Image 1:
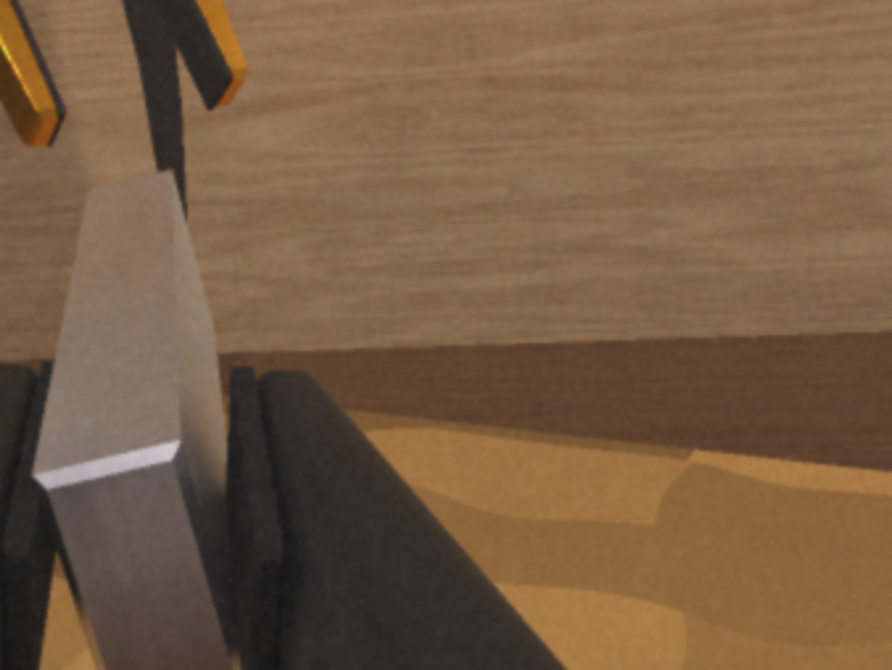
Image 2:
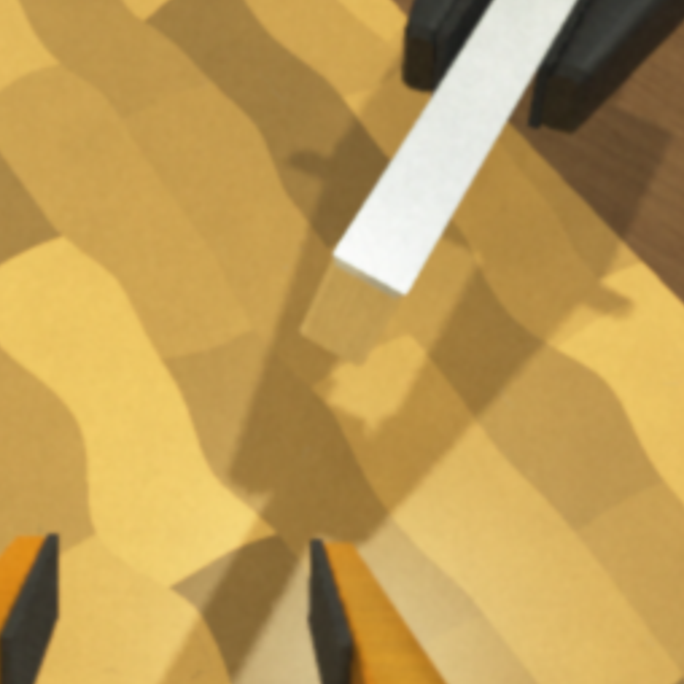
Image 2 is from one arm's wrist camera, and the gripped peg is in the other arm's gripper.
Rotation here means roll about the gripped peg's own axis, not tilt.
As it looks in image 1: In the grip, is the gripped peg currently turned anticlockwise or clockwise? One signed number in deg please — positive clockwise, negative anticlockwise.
-16

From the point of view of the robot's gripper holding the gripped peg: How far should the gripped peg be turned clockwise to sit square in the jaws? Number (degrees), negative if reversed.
16

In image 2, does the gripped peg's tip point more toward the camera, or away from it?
toward

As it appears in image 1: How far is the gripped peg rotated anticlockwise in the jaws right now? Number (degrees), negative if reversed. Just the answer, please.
16

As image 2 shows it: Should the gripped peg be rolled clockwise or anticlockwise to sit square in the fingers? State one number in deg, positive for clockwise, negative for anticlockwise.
-16
